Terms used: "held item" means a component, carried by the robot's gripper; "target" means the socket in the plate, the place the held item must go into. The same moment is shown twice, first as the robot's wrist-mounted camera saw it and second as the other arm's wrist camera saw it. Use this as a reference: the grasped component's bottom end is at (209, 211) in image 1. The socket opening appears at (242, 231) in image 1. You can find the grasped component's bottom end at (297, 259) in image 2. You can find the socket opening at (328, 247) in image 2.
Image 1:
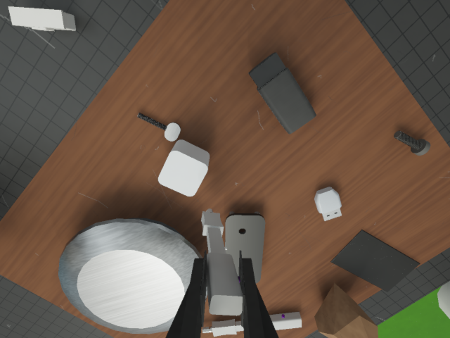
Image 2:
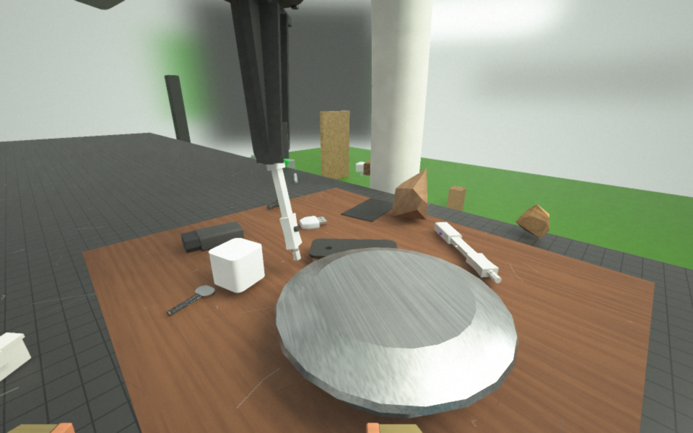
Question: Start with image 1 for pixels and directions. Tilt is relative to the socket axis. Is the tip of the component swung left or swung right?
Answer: It's swung left.

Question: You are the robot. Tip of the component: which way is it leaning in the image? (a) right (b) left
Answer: b

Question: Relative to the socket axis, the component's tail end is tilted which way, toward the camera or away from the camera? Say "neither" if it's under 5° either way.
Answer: toward

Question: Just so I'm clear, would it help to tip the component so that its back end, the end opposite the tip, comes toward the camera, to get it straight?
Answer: No

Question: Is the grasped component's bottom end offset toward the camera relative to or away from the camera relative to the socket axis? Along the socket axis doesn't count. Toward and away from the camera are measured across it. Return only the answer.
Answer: toward

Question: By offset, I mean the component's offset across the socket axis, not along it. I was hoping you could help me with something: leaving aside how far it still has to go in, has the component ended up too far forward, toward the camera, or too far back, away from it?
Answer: forward
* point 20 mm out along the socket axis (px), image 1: (244, 248)
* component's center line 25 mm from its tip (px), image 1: (212, 225)
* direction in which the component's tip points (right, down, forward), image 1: [-0.14, -0.20, 0.97]
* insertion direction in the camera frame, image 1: [-0.01, -0.38, 0.92]
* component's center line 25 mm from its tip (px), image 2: (290, 226)
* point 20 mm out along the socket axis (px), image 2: (328, 225)
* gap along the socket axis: 4 mm
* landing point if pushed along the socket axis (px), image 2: (297, 263)
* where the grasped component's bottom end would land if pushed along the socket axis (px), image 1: (209, 208)

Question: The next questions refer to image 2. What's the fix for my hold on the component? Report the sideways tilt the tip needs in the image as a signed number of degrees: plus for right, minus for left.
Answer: -10°

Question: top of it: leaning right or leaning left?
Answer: left
